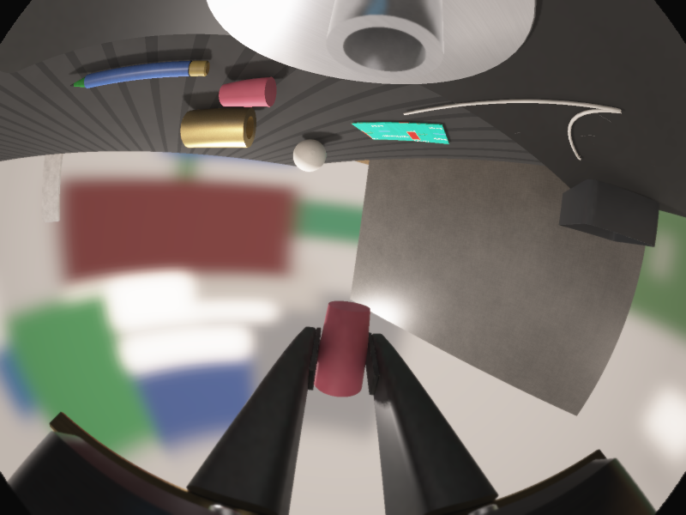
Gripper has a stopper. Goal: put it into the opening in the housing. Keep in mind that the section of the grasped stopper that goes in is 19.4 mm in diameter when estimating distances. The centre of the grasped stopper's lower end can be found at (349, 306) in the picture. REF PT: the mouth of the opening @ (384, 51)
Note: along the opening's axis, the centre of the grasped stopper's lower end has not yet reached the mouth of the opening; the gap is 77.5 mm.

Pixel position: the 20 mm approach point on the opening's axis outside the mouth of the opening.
(376, 122)

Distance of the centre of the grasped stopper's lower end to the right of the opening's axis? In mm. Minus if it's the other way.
-0.5

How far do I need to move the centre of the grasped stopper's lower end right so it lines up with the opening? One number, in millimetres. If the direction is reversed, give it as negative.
0.5

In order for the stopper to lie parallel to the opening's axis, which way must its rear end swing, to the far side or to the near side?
Far side

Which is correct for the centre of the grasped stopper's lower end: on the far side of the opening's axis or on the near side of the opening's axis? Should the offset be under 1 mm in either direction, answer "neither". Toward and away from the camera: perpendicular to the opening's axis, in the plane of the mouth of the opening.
Far side

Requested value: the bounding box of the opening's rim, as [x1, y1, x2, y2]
[343, 26, 426, 71]

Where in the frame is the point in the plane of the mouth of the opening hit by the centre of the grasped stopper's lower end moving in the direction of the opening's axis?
(376, 102)

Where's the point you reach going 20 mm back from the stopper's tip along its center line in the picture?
(342, 353)

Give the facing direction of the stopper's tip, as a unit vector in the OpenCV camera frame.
[0.13, -0.99, -0.04]

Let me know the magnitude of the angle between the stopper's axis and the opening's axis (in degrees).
10
